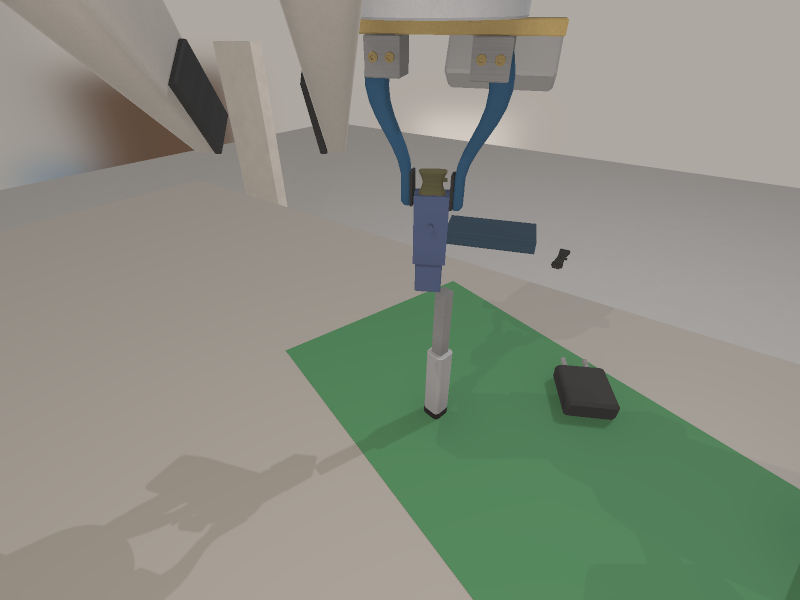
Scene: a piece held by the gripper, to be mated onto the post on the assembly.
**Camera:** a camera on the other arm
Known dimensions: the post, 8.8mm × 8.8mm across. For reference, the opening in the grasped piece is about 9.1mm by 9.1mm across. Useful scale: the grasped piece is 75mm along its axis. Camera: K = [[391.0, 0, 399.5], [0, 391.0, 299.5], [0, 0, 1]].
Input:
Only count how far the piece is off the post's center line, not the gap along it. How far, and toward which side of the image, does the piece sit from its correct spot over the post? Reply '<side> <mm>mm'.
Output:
left 11mm
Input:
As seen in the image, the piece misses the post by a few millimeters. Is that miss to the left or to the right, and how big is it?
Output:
To the left, 11 mm
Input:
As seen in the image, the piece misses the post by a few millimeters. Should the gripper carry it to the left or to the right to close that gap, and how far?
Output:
To the right, 11 mm
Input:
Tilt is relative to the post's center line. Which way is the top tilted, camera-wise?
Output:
Toward the camera.
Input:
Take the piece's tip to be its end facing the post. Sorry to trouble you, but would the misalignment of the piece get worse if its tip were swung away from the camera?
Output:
Yes
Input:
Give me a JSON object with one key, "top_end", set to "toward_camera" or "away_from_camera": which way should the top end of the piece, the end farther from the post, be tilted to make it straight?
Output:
{"top_end": "away_from_camera"}
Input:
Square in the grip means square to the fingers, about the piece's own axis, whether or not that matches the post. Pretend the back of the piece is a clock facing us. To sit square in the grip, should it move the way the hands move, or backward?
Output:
It should move the way the hands move, 10°.
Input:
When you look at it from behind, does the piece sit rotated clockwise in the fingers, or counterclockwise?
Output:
counterclockwise
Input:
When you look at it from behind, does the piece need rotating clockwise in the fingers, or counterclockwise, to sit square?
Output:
clockwise
